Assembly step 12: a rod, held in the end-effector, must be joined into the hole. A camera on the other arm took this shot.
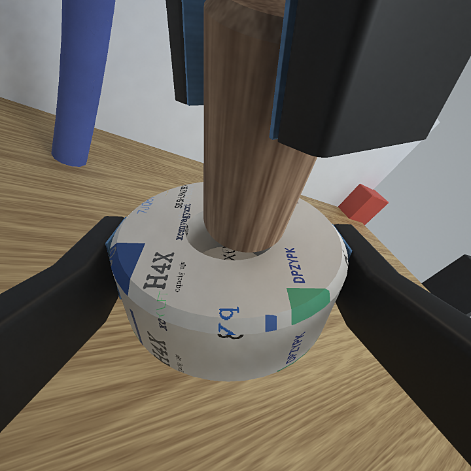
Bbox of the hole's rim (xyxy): [185, 206, 276, 260]
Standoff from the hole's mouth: 5.8 mm
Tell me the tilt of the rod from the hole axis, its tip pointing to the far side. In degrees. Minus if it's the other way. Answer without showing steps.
+18
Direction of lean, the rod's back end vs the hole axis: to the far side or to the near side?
Near side
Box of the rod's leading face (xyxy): [210, 196, 277, 249]
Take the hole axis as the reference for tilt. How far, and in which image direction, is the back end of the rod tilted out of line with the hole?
4° to the right
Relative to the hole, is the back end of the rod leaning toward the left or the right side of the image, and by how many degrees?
Toward the right side, 4 degrees
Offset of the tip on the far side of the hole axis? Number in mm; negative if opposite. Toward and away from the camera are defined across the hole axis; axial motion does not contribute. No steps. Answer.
-3.4
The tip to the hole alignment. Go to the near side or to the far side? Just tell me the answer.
Far side
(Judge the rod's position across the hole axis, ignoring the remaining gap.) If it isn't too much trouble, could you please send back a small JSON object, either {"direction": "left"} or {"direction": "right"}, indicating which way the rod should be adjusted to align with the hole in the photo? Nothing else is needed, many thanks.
{"direction": "left"}
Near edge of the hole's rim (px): (228, 260)
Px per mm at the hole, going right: 3.0
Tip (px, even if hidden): (244, 221)
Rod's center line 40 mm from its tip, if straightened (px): (258, 61)
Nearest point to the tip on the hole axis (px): (231, 214)
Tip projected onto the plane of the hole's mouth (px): (242, 236)
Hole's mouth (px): (231, 229)
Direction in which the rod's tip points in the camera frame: [-0.10, 0.57, 0.81]
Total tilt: 18°
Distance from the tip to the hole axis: 5.2 mm
